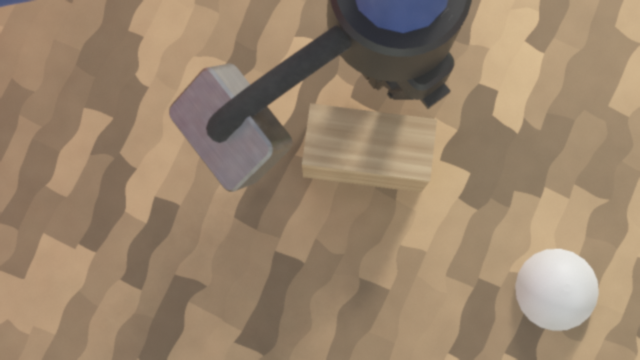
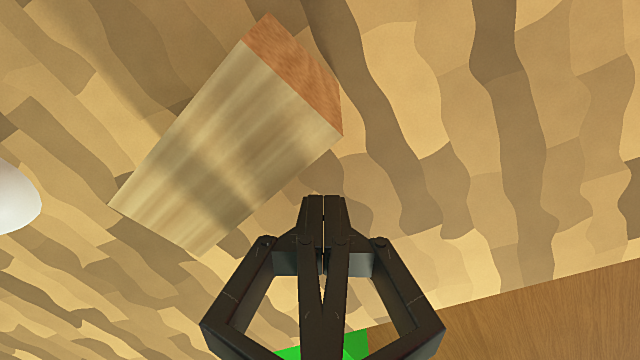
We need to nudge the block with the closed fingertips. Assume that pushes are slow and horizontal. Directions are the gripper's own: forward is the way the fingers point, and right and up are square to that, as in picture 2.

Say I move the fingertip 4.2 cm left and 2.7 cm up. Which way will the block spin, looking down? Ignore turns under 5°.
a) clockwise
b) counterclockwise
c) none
a

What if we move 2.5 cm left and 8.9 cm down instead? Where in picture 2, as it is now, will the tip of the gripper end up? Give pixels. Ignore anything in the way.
(283, 313)

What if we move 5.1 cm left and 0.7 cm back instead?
(211, 216)

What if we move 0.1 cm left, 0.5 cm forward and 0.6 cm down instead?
(322, 210)

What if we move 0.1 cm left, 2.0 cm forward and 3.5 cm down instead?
(322, 231)

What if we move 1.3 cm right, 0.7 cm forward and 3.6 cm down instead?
(345, 249)
